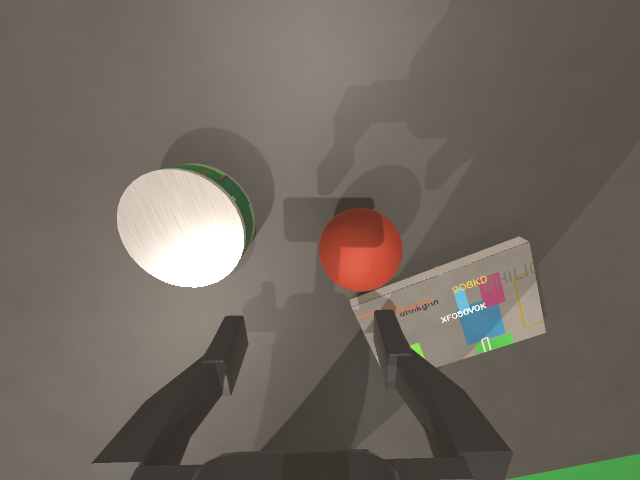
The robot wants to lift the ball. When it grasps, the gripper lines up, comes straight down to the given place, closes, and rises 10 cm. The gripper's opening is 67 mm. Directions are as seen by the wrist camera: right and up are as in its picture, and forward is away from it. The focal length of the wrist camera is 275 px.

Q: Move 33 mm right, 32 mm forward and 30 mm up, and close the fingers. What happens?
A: It slips out of the fingers as they lift.

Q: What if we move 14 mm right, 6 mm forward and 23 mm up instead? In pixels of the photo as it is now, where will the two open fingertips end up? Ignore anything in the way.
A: [275, 284] and [397, 279]

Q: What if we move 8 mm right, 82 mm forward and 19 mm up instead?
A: [283, 274] and [364, 271]
